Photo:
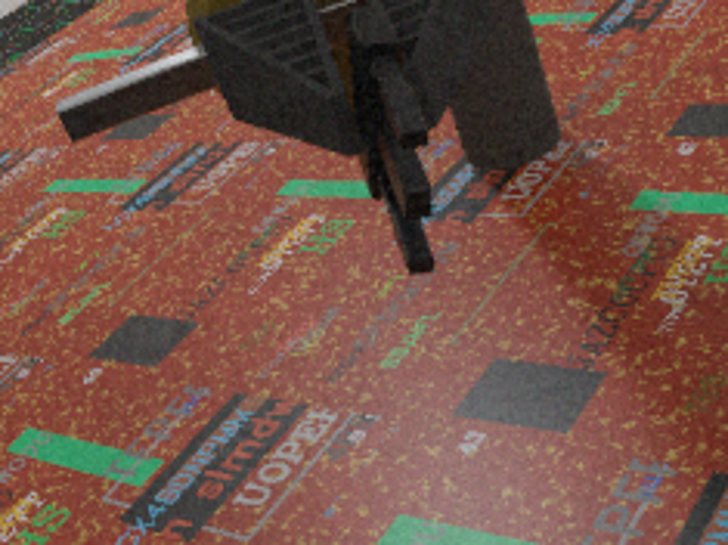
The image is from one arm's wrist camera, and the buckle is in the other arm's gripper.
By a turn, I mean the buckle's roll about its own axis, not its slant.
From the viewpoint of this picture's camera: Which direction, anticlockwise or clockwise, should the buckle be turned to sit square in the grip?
Anticlockwise
